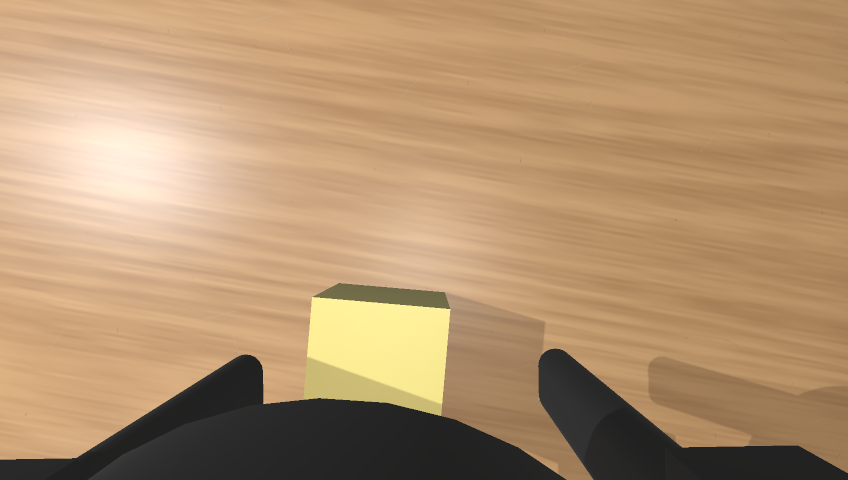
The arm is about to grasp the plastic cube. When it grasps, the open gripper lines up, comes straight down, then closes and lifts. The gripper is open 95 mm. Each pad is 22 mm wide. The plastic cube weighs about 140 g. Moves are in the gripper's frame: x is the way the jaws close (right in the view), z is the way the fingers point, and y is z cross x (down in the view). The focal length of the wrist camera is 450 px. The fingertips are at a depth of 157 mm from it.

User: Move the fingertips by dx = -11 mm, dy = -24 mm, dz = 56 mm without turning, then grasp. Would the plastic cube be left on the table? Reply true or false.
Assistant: false

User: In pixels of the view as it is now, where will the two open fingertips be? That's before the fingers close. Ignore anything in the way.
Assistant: [282, 296] and [483, 292]

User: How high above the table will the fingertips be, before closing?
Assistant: 14 mm
